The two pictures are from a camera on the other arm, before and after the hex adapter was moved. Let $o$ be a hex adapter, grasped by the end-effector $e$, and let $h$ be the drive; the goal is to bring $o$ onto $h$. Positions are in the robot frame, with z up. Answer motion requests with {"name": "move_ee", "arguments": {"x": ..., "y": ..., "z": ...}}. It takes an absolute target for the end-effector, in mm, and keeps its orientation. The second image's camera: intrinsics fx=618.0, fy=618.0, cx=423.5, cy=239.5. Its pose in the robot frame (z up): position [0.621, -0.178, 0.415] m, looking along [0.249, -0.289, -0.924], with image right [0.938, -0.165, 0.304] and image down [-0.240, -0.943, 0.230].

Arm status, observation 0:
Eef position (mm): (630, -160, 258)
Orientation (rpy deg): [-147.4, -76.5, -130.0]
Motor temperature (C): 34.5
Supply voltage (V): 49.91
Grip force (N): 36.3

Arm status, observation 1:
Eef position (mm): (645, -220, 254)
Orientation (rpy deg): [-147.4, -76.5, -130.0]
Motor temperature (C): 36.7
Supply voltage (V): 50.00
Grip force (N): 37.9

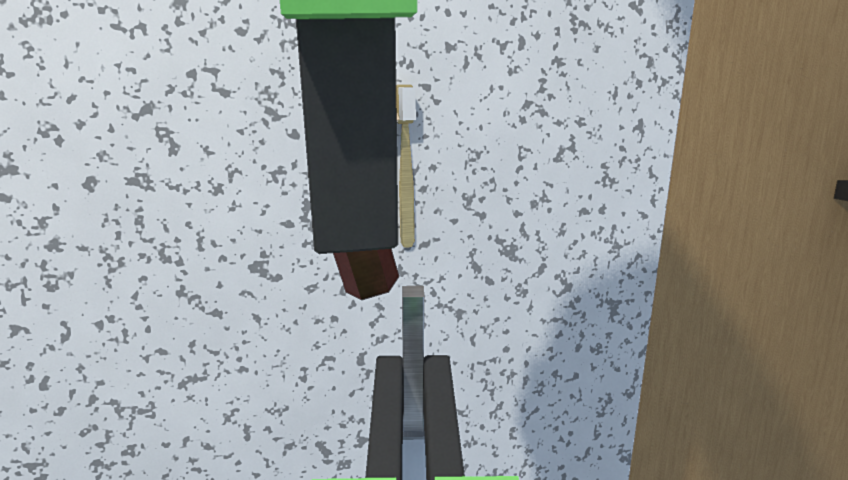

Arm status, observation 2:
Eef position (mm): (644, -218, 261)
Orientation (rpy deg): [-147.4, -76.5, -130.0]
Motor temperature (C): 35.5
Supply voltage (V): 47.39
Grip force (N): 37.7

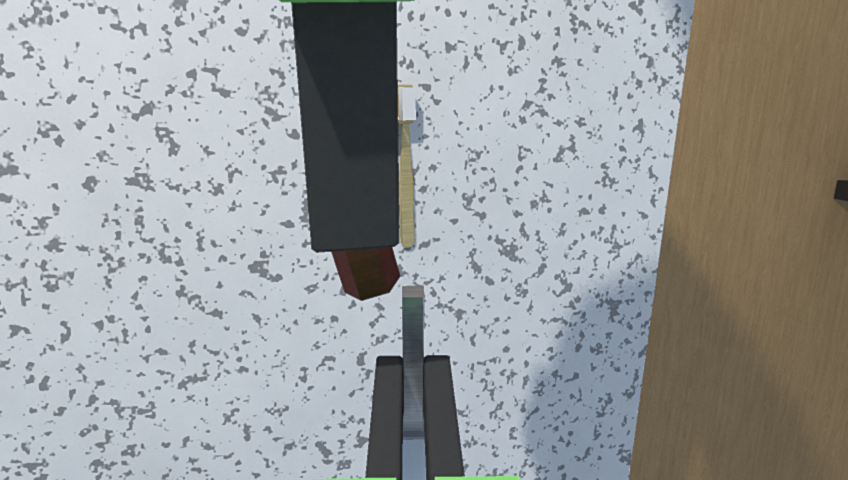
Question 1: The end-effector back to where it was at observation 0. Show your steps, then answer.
Now at (644, -218, 261)
Move by (-14, 58, -3)
x: 644 - 14 = 630
y: -218 + 58 = -160
z: 261 - 3 = 258
Final answer: {"name": "move_ee", "arguments": {"x": 630, "y": -160, "z": 258}}

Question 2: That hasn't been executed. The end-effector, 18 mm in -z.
{"name": "move_ee", "arguments": {"x": 644, "y": -218, "z": 243}}
